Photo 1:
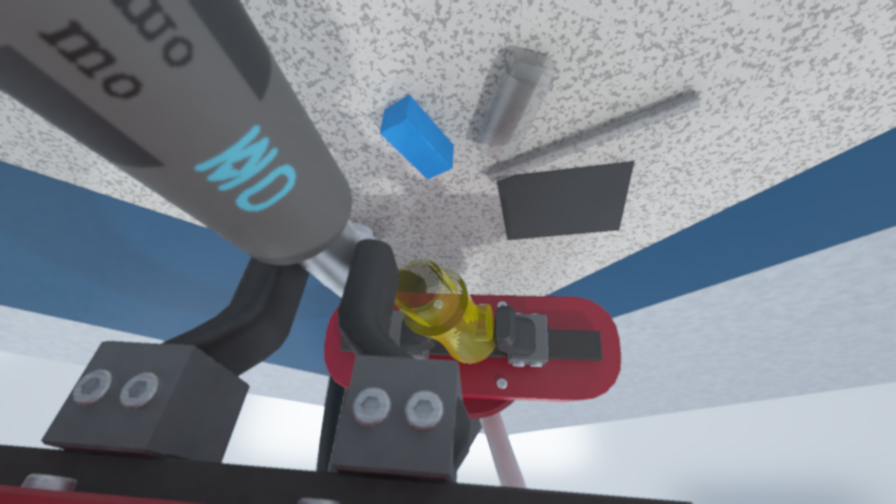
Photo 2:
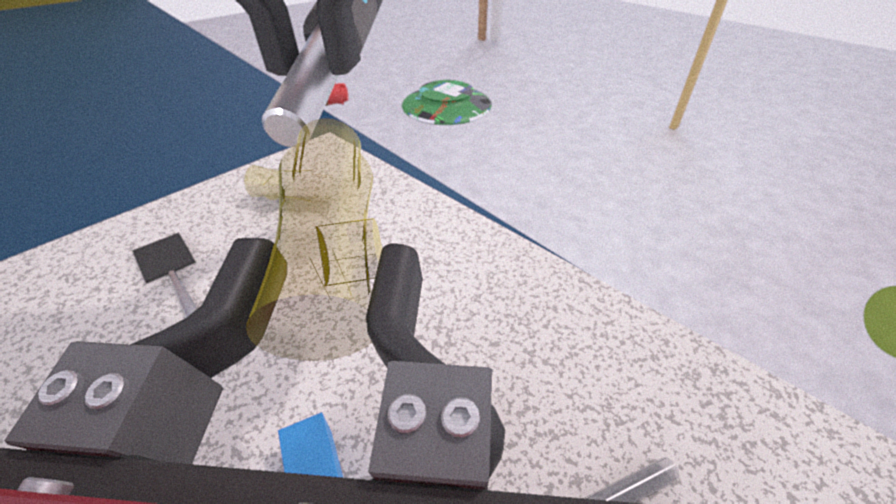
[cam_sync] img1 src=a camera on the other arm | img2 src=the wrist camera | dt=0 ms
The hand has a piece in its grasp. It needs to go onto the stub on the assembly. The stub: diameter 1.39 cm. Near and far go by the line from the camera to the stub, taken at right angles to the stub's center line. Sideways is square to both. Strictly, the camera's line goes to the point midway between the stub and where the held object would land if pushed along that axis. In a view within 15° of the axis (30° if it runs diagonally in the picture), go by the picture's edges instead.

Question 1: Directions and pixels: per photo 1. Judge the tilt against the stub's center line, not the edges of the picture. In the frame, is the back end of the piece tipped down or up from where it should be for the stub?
down
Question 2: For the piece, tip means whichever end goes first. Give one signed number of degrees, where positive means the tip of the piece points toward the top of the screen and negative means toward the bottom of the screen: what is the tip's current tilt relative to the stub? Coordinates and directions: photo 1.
5
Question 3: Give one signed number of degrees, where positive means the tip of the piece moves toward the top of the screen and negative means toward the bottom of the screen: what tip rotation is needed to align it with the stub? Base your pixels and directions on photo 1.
-5
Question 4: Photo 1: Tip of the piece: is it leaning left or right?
Left.
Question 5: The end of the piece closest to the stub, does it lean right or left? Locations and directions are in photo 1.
It leans left.
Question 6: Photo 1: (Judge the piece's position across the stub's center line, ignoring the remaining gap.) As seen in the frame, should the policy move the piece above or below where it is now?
Below
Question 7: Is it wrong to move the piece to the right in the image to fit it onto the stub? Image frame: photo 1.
Yes
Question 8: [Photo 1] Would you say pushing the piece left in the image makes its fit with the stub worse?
No
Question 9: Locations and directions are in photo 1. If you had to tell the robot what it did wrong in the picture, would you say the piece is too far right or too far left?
I'd say it's too far right.
